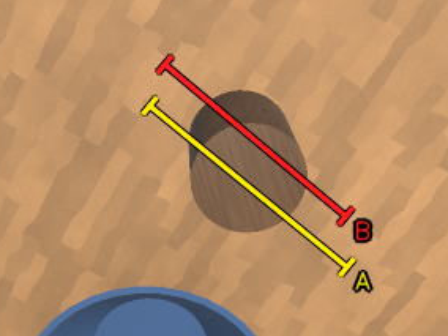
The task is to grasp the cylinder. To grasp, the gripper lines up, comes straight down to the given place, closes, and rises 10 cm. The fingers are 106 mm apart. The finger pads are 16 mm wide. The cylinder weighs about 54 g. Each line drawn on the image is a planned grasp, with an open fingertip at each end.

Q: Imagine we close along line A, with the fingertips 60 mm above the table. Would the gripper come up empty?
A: Yes.
